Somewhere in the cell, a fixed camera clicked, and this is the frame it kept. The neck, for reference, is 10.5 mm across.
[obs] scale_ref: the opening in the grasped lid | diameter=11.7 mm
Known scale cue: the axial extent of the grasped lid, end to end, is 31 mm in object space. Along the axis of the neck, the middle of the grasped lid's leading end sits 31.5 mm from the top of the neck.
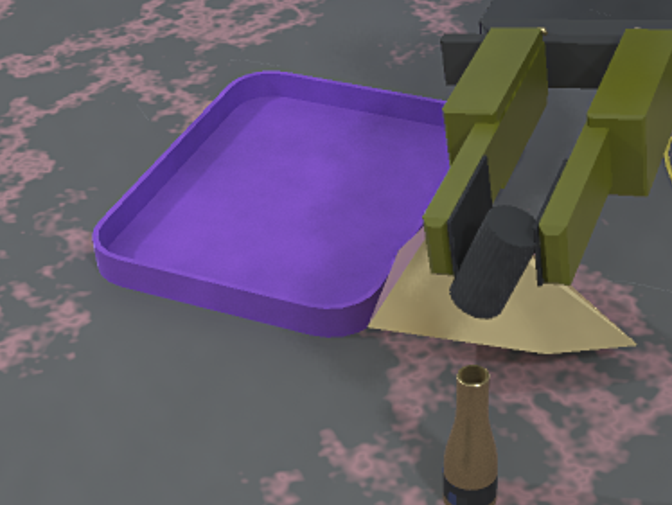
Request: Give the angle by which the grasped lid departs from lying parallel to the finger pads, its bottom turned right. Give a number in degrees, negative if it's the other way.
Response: -27
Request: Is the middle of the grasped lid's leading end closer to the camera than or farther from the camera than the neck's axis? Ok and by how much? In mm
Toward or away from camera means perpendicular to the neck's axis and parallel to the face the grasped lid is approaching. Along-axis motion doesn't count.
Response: 0 mm
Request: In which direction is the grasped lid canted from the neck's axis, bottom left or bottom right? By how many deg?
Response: Left, 20°
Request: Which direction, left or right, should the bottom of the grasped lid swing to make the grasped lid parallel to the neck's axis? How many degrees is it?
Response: Right, 20°
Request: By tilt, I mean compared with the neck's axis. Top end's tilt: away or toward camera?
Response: toward
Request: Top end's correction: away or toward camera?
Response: away
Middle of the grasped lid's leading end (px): (476, 298)
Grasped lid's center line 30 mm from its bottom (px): (513, 227)
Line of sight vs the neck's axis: 48°
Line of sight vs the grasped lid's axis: 50°
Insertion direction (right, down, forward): [0.07, 0.74, 0.66]
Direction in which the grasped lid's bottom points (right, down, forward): [-0.27, 0.64, 0.72]
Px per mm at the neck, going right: 3.2
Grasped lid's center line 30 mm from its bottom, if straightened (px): (478, 217)
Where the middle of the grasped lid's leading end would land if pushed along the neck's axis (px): (474, 375)
